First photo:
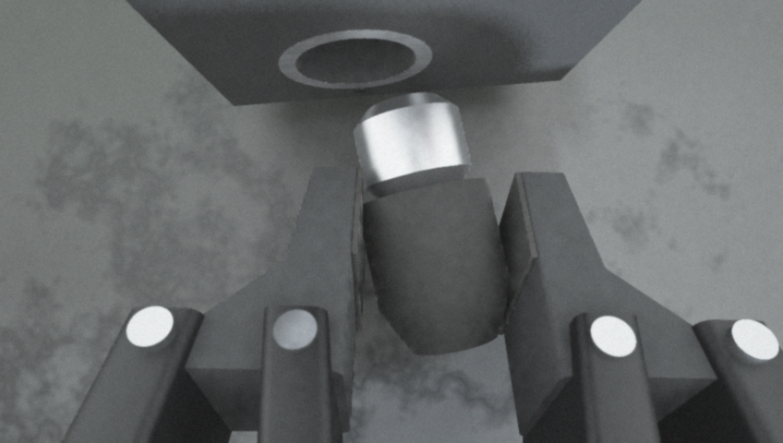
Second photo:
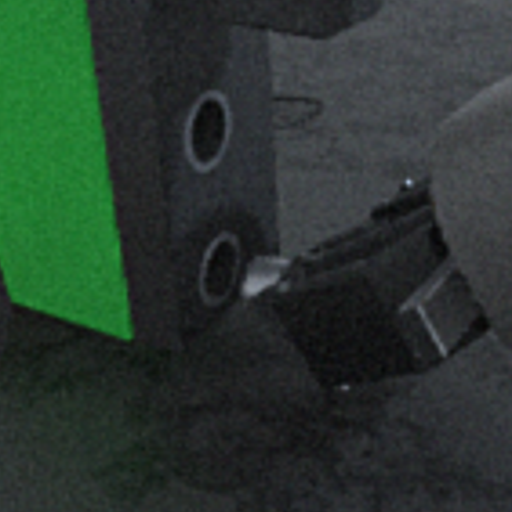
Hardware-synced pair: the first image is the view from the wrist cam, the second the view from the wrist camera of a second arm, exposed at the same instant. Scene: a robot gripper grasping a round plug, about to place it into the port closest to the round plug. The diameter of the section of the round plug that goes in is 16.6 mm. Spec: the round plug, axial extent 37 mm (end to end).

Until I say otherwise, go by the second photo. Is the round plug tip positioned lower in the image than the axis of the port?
yes
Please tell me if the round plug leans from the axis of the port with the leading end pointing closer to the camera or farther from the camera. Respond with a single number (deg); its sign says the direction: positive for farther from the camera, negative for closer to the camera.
-6
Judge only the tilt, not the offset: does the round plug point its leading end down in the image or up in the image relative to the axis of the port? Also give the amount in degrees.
4 degrees down
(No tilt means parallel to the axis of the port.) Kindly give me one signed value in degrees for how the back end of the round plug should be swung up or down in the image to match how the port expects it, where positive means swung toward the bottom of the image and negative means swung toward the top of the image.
+4°
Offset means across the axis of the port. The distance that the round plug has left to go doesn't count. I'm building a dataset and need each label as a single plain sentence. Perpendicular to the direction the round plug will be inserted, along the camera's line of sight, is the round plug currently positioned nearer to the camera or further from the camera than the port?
It is positioned further from the camera.
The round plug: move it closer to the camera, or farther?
Closer
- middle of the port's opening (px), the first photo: (356, 63)
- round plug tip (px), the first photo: (402, 106)
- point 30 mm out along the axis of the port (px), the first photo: (373, 275)
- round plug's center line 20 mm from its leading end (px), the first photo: (430, 232)
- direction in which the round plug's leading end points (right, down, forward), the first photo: [-0.21, -0.98, 0.06]
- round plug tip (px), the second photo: (247, 282)
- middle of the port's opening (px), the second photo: (220, 269)
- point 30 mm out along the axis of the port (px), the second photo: (316, 293)
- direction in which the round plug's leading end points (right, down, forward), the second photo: [-0.92, -0.14, 0.37]
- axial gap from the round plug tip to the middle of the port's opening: 4.8 mm
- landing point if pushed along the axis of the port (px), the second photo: (233, 278)
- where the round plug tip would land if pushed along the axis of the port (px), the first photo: (399, 76)
